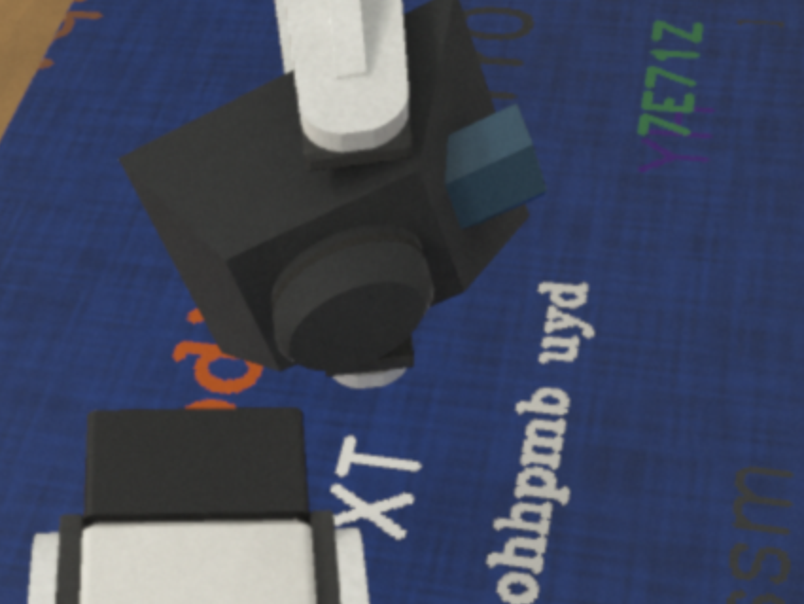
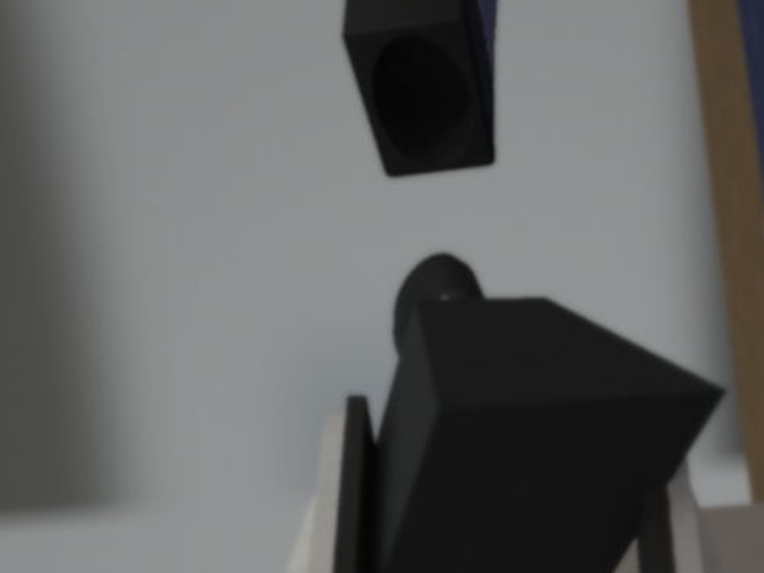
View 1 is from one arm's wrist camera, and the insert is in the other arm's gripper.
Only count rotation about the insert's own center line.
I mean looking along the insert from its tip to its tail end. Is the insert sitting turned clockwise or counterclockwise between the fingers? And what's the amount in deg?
Counterclockwise, 17 degrees
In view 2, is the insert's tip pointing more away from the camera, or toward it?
Away
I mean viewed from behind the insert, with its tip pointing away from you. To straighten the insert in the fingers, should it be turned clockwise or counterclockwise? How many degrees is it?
Counterclockwise, 17 degrees
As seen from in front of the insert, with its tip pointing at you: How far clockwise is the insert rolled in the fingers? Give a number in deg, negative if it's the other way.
-17
